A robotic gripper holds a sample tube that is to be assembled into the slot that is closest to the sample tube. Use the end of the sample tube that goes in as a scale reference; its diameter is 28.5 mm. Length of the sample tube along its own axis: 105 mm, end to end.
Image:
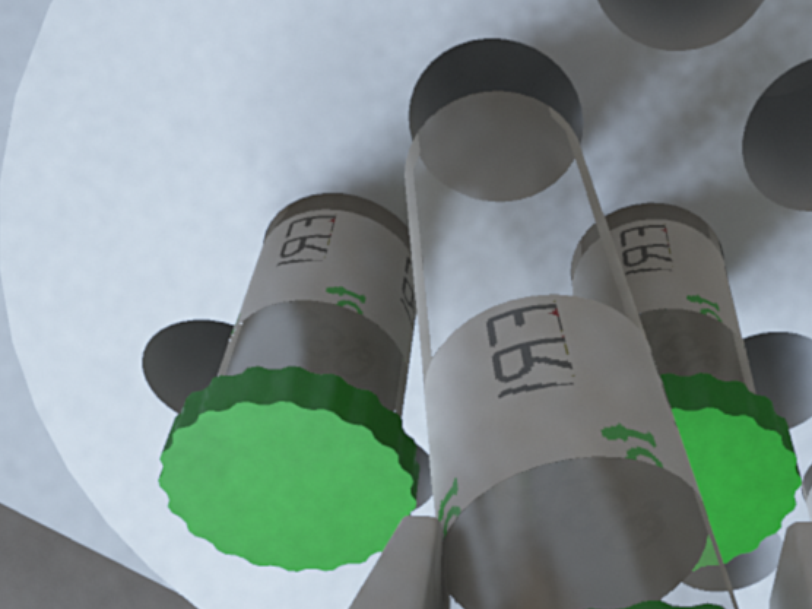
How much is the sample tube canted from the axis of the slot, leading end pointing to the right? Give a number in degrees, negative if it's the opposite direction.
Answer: -8
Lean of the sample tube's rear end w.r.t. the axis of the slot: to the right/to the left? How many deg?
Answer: Right, 8°
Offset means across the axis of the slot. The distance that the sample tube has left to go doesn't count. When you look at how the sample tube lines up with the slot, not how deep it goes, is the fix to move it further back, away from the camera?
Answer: No
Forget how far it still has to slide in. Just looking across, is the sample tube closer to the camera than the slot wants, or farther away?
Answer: farther away
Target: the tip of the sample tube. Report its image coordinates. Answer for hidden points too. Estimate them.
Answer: (495, 174)
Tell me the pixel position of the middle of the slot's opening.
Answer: (496, 124)
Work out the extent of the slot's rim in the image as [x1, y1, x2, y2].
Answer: [408, 38, 583, 201]
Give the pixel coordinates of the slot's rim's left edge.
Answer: (408, 117)
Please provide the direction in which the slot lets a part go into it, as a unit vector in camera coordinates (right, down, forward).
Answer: [-0.05, -0.70, 0.71]
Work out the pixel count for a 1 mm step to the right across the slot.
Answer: 6.0
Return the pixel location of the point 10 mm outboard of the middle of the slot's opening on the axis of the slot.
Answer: (494, 154)
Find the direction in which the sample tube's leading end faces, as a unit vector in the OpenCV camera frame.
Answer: [-0.18, -0.70, 0.69]
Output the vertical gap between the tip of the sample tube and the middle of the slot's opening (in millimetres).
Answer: 12.9 mm
